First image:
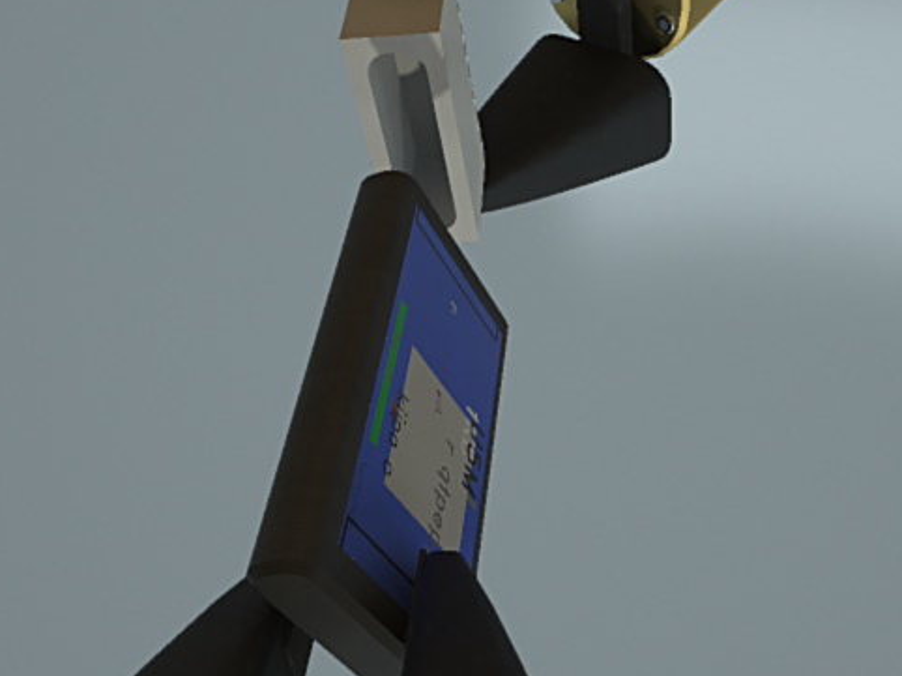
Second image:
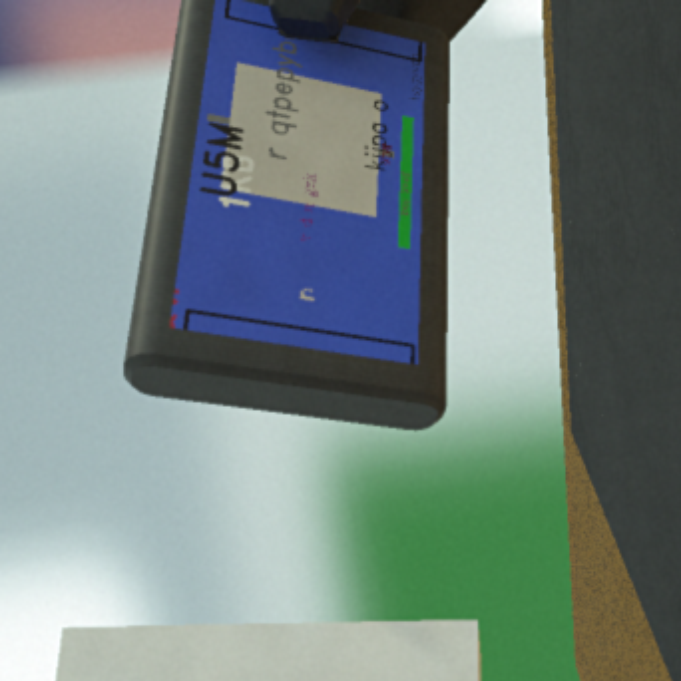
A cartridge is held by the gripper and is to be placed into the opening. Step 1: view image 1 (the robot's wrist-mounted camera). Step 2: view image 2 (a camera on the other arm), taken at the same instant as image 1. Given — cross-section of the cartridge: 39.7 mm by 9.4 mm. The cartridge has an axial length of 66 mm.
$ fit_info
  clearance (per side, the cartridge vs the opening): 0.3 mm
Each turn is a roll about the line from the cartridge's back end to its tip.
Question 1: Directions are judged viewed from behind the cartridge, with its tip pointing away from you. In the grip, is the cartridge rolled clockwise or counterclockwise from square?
counterclockwise
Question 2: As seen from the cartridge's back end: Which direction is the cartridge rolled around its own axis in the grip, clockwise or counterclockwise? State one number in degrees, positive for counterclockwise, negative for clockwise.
20
